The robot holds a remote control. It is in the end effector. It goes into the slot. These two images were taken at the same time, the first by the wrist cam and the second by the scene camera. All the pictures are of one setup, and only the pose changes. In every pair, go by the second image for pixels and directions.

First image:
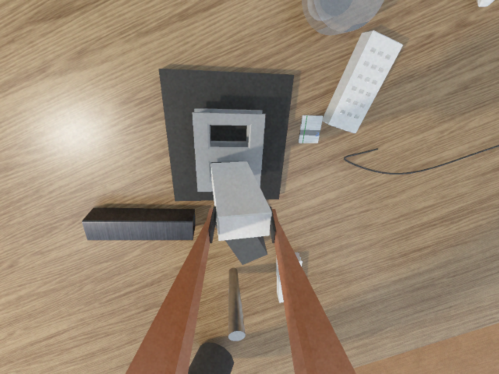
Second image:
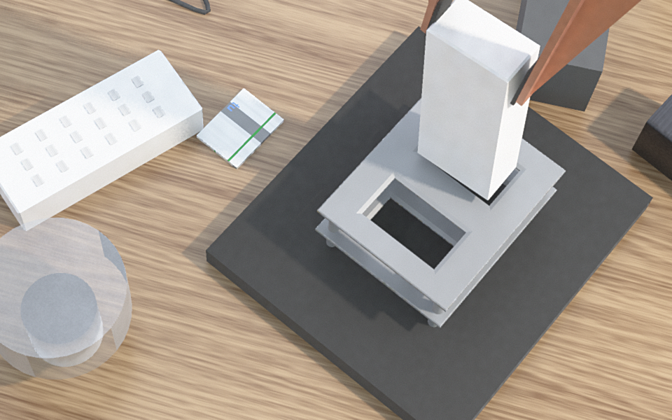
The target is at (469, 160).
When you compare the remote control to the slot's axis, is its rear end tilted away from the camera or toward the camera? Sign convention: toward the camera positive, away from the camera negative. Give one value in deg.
-2
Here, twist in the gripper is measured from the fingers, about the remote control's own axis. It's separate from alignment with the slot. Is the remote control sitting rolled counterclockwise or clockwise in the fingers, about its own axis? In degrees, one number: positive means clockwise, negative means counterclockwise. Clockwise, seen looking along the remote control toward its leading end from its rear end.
1
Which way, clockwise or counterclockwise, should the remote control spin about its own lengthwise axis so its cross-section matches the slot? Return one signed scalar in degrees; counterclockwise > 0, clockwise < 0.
-1
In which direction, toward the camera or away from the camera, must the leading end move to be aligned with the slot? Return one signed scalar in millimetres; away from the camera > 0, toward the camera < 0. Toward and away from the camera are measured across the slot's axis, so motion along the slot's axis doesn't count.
3.0
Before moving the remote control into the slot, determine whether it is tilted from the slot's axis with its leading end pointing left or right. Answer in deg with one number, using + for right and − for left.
5
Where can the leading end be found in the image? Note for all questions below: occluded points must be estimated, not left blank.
(466, 160)
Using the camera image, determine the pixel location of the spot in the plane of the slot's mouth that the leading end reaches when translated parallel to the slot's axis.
(464, 165)
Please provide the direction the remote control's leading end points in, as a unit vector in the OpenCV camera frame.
[0.01, 0.45, 0.89]

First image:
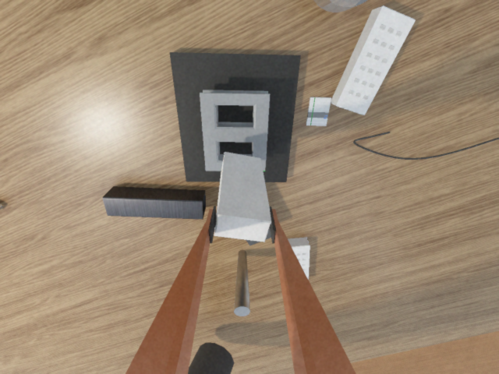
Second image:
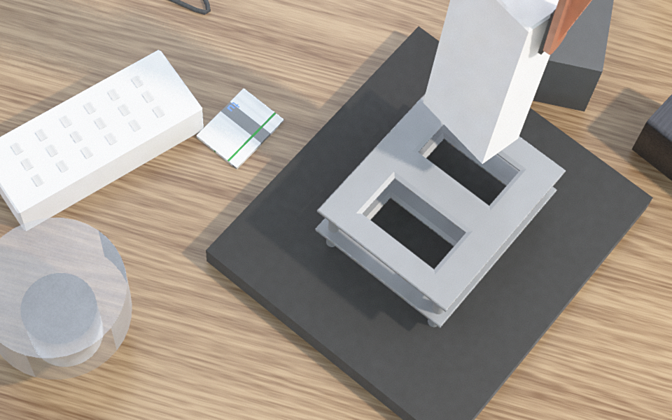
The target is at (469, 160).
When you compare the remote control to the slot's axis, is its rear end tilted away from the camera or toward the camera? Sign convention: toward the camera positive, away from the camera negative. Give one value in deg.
-5
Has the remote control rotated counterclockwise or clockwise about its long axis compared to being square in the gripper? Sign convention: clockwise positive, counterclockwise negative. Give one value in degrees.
11
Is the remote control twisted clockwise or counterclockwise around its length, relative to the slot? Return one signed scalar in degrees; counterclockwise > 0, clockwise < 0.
-11
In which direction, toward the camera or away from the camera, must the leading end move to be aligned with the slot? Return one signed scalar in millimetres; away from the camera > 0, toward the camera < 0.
-5.4
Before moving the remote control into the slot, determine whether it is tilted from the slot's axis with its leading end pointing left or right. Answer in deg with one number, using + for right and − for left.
-1
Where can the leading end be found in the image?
(470, 121)
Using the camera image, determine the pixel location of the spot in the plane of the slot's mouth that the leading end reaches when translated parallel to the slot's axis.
(462, 146)
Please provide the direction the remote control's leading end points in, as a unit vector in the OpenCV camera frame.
[-0.09, 0.47, 0.88]

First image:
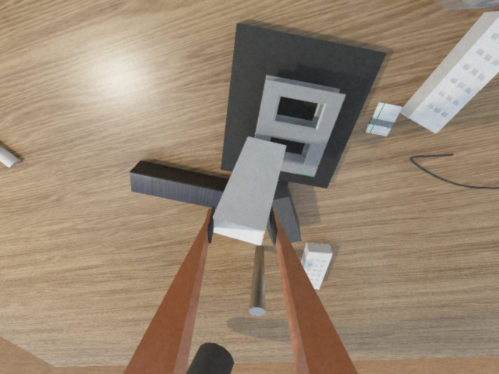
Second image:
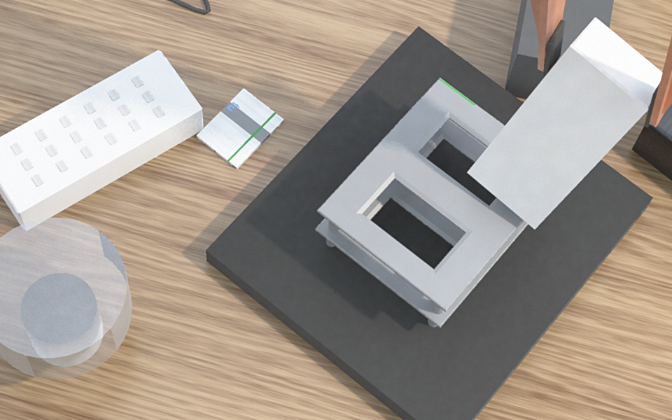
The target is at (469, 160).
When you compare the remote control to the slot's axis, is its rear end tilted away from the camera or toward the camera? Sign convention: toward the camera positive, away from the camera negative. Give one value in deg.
-12
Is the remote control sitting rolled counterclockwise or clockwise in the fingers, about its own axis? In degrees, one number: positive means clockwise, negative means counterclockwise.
4
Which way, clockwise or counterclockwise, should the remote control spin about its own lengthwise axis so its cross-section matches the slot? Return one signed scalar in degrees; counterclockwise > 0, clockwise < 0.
-2
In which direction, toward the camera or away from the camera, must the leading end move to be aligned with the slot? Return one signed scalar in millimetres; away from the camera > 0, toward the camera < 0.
8.0
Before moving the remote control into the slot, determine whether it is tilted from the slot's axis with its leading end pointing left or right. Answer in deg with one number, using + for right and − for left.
-13
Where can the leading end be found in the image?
(511, 187)
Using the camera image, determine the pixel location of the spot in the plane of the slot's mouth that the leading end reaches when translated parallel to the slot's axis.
(509, 192)
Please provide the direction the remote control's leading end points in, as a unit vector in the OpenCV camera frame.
[-0.33, 0.48, 0.81]

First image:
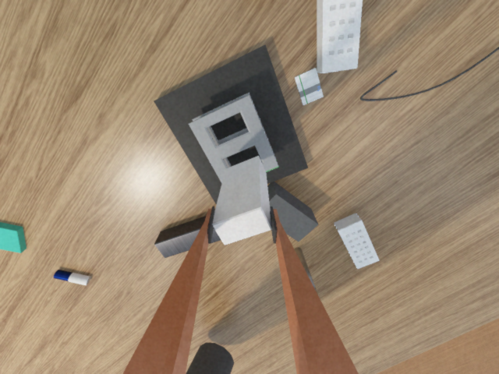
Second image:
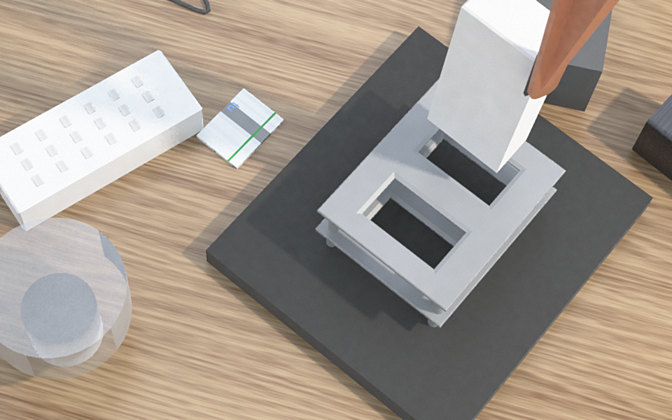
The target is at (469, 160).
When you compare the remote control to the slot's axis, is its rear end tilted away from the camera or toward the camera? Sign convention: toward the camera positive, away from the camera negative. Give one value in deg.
1
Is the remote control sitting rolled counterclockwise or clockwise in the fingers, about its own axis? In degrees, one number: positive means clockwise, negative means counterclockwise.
-25
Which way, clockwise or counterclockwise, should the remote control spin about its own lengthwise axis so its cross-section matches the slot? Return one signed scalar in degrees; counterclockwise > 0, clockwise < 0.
0
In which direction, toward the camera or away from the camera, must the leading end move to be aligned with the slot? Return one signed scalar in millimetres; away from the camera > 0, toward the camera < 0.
-3.5
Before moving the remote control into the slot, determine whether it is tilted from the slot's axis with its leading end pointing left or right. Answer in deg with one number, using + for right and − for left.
-2
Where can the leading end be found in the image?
(476, 130)
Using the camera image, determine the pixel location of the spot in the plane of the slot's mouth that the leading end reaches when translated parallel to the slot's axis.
(469, 152)
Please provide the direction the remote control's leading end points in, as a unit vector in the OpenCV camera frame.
[-0.08, 0.37, 0.93]

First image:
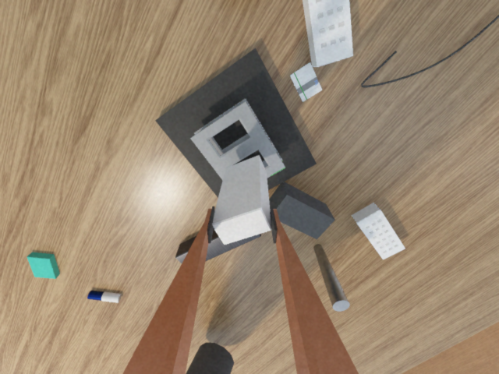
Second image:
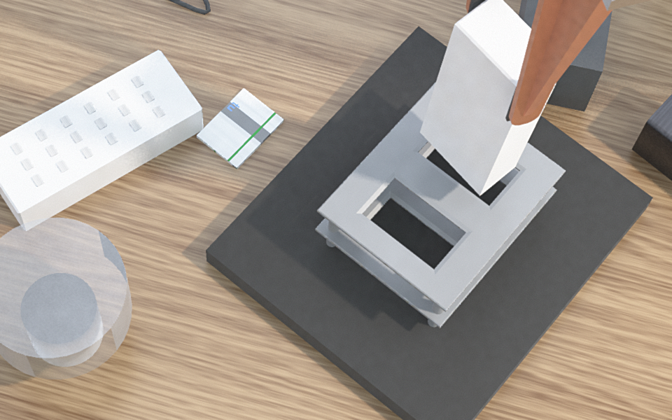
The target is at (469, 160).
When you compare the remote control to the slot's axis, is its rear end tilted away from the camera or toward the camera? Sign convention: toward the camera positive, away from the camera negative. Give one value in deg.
2
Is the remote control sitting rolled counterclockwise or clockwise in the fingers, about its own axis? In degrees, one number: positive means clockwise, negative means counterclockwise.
-24
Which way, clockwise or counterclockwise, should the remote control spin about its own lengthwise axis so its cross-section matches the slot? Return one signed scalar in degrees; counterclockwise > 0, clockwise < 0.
9
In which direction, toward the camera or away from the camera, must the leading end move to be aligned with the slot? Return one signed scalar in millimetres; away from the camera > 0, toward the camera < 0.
4.9
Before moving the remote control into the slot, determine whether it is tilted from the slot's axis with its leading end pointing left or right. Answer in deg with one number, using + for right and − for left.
-2
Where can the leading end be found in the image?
(467, 150)
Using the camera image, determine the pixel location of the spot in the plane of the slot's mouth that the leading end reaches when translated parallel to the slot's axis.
(461, 168)
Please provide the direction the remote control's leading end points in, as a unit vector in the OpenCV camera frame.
[-0.08, 0.37, 0.93]
